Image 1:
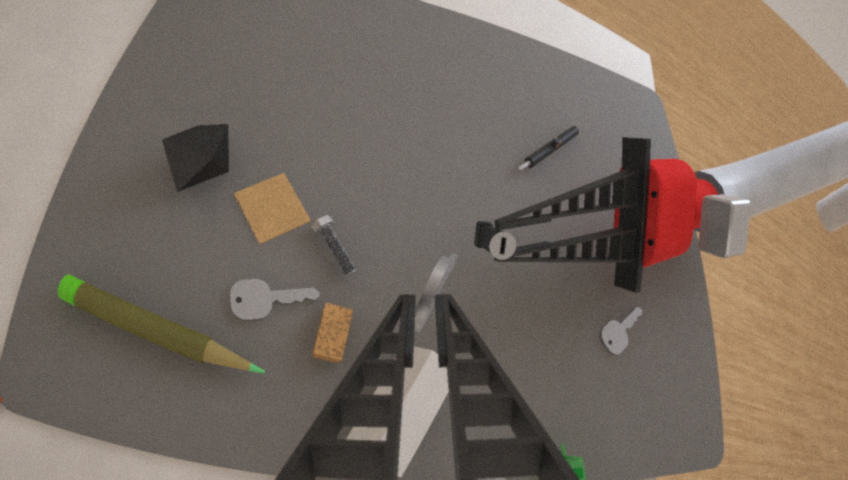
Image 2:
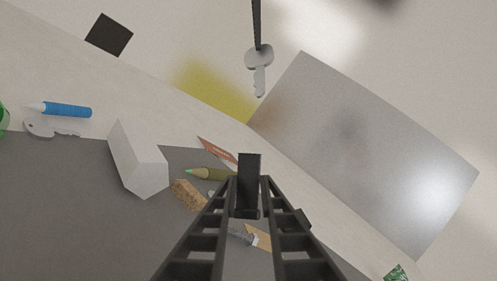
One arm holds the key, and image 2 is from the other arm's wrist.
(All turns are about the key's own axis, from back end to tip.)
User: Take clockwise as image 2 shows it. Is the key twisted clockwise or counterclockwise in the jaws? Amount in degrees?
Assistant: Counterclockwise, 22°

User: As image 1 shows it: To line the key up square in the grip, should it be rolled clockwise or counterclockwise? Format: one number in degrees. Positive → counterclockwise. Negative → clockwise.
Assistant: 22

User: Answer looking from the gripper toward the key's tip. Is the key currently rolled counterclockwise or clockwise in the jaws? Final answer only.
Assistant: Clockwise

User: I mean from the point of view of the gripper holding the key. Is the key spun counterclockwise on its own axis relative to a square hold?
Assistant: No
